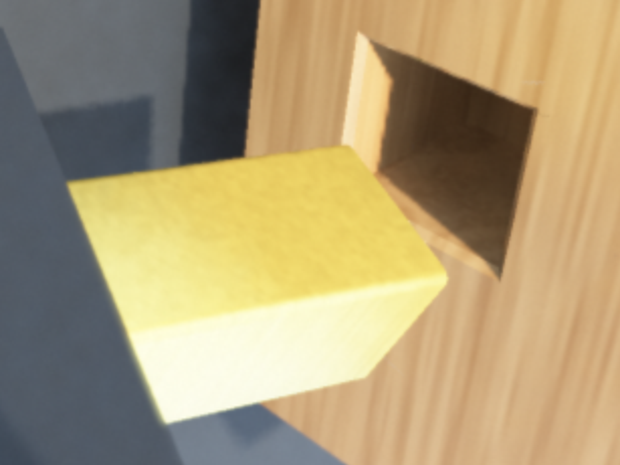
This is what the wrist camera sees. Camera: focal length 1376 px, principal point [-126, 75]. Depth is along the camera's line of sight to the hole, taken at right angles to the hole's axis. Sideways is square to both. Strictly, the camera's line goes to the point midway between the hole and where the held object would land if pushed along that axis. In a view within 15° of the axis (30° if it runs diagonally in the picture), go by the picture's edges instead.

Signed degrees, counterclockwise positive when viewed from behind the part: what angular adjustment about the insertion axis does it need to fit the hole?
+21
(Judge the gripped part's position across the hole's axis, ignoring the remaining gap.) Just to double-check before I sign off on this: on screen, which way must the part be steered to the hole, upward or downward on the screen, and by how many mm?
Upward, 4.7 mm
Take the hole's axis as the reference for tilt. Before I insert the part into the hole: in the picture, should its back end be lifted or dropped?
Dropped
